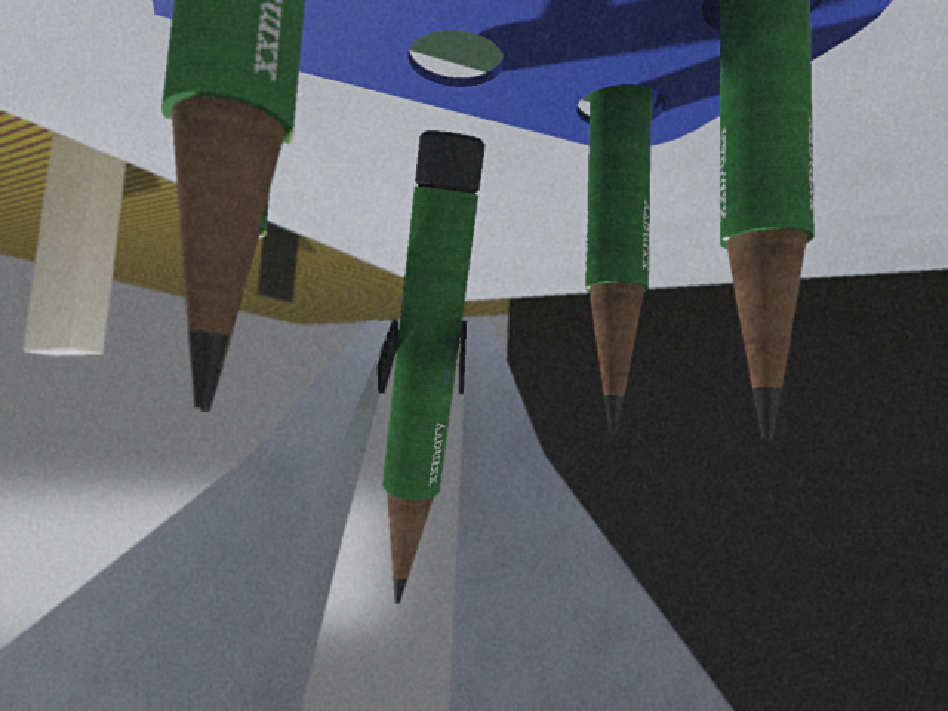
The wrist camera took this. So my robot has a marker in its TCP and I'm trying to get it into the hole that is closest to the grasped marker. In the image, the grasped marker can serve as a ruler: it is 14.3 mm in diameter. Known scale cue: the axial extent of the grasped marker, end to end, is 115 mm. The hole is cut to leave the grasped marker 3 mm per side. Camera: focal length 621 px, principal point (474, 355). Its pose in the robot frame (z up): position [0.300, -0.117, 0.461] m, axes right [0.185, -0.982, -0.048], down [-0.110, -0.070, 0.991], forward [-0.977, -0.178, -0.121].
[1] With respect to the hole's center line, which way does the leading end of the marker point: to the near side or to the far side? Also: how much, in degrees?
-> 21° to the near side
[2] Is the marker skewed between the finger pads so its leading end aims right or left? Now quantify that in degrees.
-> 7° right
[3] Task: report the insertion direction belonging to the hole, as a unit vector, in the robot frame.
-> [0.00, 0.00, -1.00]
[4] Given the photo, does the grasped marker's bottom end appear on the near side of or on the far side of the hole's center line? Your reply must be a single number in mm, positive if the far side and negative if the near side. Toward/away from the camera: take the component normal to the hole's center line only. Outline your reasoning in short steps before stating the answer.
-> Leading end at (453, 135), hole at (455, 60)
Gap along the axis ≈ 14.8 mm
Pushed straight in, it lands at (456, 70)
Its miss has a component of 10.1 px to the far side
Scale that way ≈ 2.71 px/mm
Offset = 10.1 / 2.71 = 3.7 mm
Final answer: 3.7
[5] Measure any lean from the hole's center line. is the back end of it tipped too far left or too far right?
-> left
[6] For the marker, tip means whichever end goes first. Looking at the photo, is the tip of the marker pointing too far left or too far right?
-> It's pointing too far right.
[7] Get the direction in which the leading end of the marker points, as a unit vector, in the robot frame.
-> [0.36, -0.02, -0.93]
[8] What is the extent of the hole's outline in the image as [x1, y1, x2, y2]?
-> [407, 29, 503, 87]
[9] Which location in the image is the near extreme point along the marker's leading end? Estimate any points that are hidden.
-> (452, 132)
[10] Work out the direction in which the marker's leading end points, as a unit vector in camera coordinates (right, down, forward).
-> [0.13, -0.96, -0.23]
